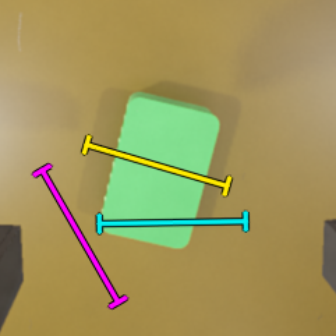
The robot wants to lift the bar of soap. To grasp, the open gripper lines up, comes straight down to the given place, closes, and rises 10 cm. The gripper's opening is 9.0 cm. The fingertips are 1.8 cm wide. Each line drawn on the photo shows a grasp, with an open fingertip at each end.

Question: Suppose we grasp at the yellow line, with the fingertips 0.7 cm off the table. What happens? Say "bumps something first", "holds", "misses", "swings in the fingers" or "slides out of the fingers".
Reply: holds
